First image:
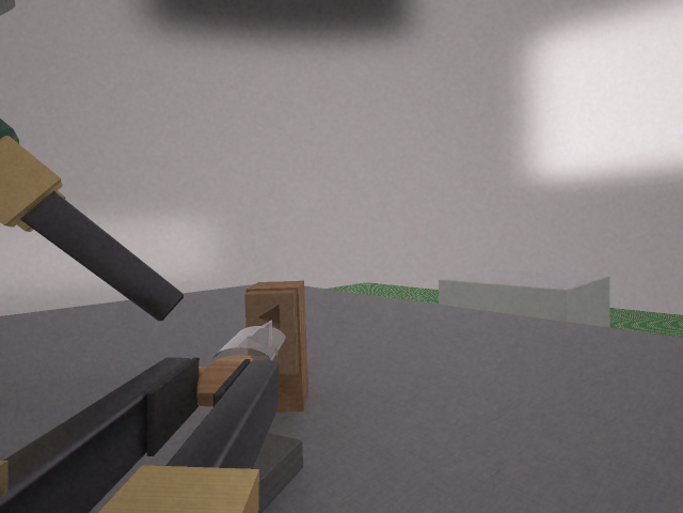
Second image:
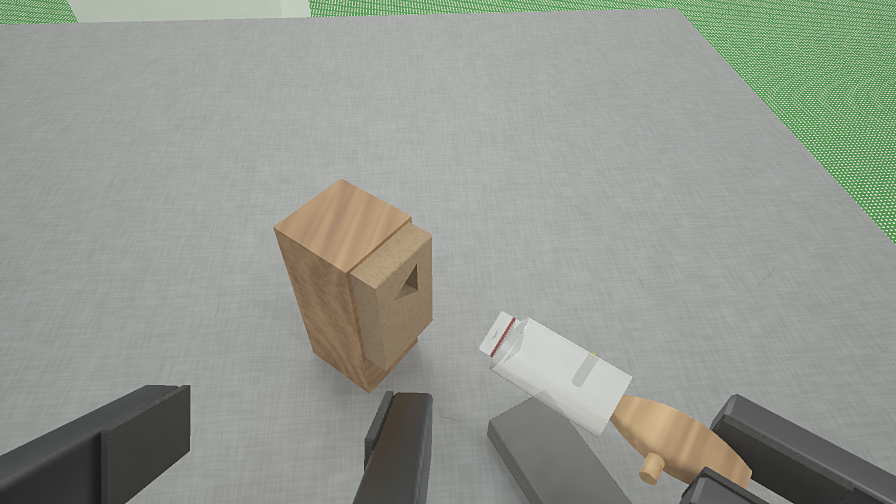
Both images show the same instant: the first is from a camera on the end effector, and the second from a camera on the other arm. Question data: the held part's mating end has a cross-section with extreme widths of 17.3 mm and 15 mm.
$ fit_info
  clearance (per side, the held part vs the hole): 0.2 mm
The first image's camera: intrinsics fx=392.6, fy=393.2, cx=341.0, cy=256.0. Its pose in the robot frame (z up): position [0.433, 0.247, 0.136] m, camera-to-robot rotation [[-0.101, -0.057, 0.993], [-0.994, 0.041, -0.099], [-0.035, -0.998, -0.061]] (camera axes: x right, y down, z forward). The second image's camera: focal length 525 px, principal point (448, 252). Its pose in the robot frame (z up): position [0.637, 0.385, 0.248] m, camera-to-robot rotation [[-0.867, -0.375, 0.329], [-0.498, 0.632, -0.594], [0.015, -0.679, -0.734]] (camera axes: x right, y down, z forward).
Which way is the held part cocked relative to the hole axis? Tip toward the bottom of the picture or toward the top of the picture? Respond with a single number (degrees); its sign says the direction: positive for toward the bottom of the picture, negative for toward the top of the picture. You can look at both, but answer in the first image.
0.0
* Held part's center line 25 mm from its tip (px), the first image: (254, 344)
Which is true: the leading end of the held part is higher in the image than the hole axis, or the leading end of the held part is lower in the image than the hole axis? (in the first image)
Lower
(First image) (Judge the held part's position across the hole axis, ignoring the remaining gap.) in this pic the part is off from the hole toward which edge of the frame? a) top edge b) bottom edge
b
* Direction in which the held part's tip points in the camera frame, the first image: [0.01, -0.06, 1.00]
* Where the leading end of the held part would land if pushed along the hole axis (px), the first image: (275, 319)
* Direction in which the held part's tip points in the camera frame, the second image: [-0.80, -0.44, 0.39]
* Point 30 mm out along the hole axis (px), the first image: (263, 326)
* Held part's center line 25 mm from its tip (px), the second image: (548, 365)
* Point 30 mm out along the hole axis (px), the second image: (468, 320)
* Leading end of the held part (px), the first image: (264, 333)
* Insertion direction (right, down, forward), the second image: [-0.80, -0.44, 0.39]
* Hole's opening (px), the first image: (272, 316)
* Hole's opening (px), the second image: (409, 285)
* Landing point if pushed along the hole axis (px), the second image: (413, 284)
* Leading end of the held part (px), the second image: (492, 332)
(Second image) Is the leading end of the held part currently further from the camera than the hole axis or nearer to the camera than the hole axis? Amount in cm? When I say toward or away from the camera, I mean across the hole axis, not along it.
0.27 cm further
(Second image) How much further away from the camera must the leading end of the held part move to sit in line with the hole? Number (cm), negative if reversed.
-0.27
